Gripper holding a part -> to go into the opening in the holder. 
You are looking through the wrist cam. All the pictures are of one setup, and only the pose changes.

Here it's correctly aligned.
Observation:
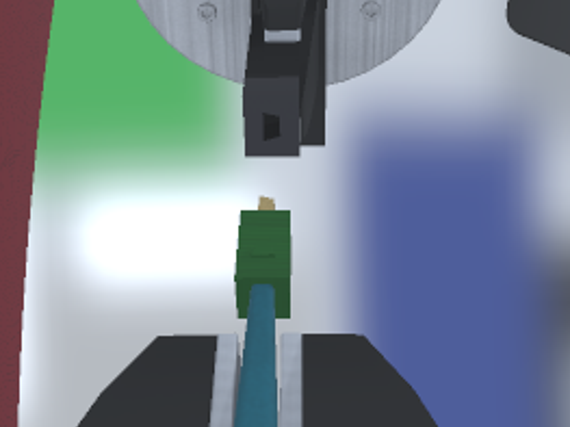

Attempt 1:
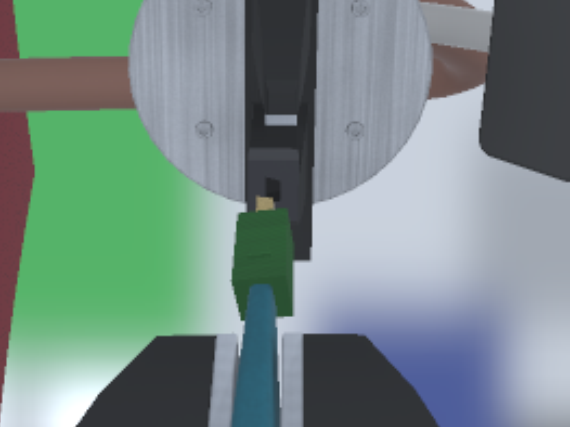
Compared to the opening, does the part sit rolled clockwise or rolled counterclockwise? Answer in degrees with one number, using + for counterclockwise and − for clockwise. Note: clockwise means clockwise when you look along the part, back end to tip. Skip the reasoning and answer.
9

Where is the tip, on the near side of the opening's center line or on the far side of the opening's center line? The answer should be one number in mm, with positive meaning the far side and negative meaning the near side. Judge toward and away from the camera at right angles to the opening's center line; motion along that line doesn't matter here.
-9.7

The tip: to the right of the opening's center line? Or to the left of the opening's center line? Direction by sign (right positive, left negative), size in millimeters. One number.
-0.8

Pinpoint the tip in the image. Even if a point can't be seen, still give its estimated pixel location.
(267, 208)

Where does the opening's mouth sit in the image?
(273, 190)

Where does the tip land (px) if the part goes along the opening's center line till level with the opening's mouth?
(269, 137)
